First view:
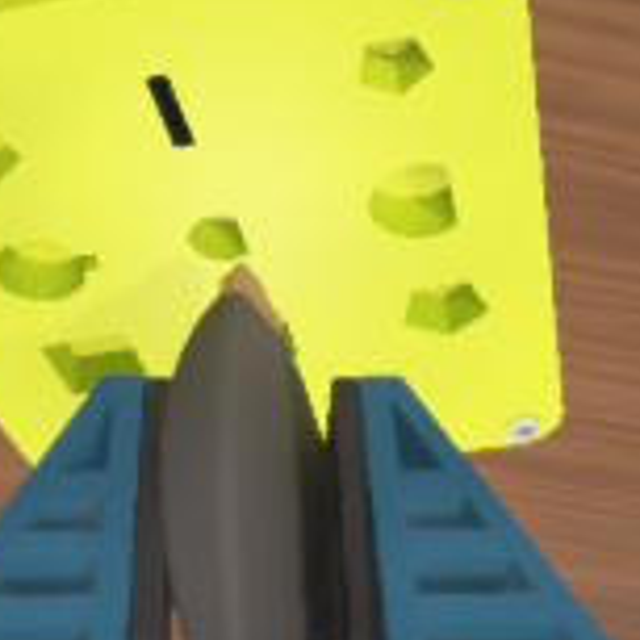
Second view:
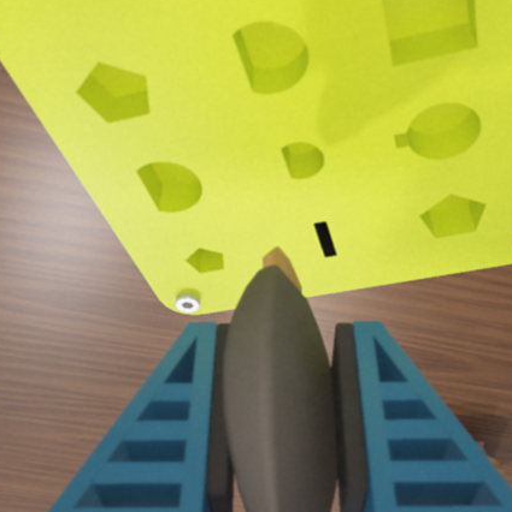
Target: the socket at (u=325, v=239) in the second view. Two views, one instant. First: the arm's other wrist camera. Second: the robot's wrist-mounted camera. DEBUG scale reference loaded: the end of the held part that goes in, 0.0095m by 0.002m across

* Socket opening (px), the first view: (170, 112)
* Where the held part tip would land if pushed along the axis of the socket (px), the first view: (249, 186)
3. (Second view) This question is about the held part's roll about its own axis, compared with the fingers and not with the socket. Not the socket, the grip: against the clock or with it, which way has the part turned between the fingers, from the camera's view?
against
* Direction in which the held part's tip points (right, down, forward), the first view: [0.00, -0.73, 0.68]
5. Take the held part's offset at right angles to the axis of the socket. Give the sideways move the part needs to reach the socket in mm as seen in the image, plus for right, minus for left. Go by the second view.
+7.3 mm
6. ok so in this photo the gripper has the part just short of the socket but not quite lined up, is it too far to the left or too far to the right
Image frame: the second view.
too far to the left
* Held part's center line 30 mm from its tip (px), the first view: (254, 557)
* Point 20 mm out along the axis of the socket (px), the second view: (332, 333)
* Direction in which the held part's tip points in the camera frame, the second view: [0.00, -0.73, 0.68]
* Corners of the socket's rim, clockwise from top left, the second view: (312, 222), (326, 220), (337, 255), (324, 258)
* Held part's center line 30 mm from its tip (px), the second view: (284, 435)
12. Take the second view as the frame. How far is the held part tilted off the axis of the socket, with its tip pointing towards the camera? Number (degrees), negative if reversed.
0.0
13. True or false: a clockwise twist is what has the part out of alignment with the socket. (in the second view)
False
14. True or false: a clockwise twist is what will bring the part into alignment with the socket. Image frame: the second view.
True
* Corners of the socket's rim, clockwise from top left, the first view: (143, 77), (167, 72), (197, 145), (174, 149)
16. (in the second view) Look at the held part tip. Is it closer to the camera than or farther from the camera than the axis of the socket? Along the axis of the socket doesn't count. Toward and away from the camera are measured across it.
Closer
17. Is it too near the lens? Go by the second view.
Yes
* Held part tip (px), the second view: (282, 253)
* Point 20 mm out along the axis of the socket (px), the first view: (162, 264)
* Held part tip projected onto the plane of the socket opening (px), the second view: (281, 198)
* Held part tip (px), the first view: (250, 273)
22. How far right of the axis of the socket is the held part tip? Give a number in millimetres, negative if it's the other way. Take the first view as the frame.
8.3
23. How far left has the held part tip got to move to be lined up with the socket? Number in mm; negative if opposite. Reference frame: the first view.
8.3
